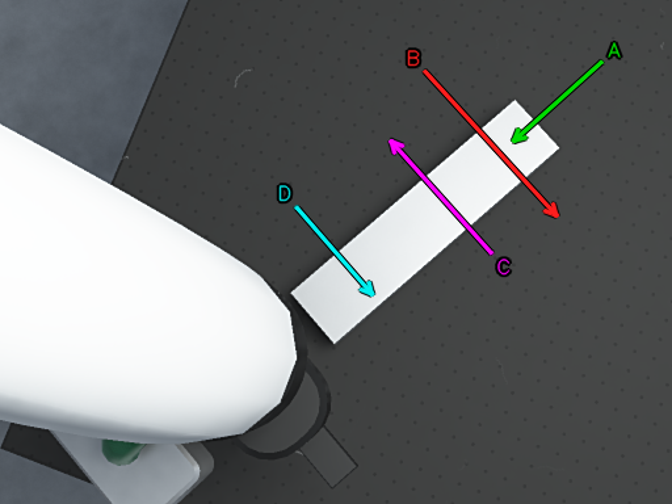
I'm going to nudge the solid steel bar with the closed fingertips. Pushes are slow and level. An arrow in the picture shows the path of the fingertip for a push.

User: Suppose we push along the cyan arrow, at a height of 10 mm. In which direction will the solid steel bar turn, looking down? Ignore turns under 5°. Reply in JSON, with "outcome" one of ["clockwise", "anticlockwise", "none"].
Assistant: {"outcome": "anticlockwise"}
